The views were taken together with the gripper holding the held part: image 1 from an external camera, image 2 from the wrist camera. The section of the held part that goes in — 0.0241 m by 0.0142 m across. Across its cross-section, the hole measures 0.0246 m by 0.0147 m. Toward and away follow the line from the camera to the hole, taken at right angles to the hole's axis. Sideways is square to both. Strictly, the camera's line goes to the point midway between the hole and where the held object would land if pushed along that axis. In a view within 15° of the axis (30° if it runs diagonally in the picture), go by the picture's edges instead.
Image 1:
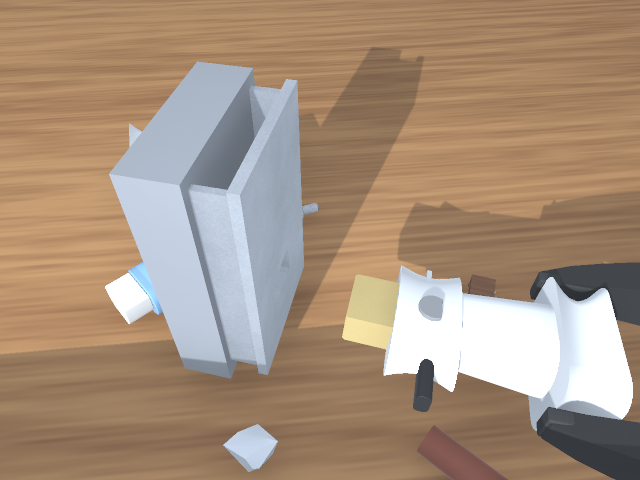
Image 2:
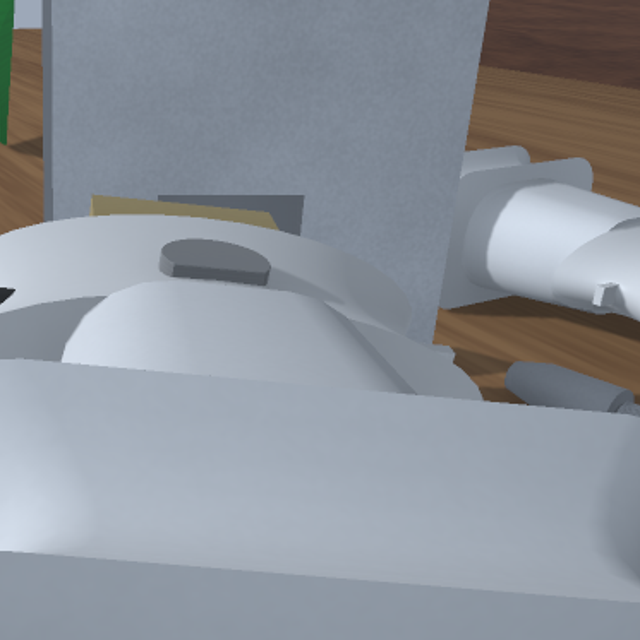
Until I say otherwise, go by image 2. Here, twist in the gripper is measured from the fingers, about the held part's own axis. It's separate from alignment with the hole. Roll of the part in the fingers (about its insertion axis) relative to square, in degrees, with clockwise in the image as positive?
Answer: 6°

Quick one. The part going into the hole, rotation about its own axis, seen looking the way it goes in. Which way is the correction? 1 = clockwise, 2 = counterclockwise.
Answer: 2

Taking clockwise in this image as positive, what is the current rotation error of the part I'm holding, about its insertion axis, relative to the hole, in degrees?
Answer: +6°

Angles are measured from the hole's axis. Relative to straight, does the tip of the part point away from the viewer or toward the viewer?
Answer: toward

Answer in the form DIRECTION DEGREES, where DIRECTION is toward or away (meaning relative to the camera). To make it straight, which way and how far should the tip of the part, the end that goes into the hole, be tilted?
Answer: away 3

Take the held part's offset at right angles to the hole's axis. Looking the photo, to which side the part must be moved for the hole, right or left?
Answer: Right

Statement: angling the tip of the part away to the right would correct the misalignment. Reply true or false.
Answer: false

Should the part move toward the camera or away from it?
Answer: away

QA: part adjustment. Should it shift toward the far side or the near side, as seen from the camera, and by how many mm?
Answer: Far side, 12.2 mm
